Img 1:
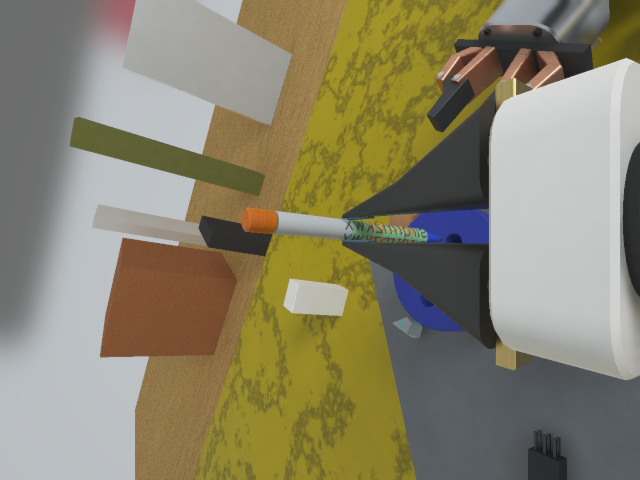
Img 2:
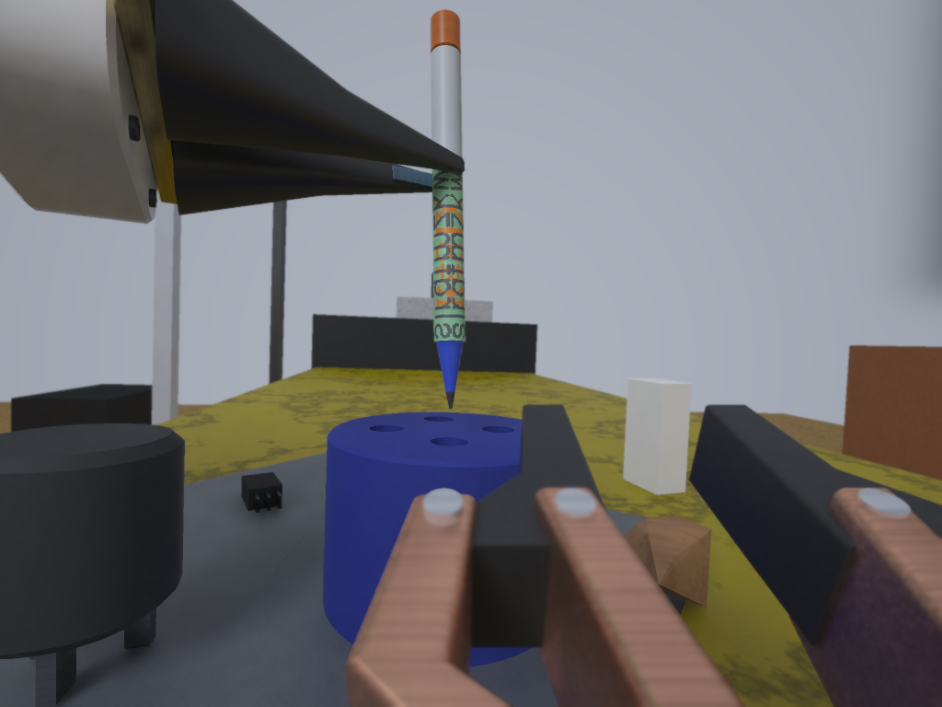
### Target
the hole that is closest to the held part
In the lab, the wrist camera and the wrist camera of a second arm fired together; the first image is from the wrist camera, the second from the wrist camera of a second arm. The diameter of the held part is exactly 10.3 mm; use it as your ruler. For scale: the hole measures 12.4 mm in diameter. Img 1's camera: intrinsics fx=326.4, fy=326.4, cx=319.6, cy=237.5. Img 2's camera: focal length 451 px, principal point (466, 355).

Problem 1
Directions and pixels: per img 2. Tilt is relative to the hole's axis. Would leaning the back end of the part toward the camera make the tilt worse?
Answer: No
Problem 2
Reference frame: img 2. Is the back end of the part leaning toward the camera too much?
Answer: No
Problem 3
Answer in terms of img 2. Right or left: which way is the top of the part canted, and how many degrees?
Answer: Left, 3 degrees
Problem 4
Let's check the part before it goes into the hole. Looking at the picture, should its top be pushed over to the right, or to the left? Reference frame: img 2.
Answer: Right
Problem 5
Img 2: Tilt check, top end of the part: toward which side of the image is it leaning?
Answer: Left
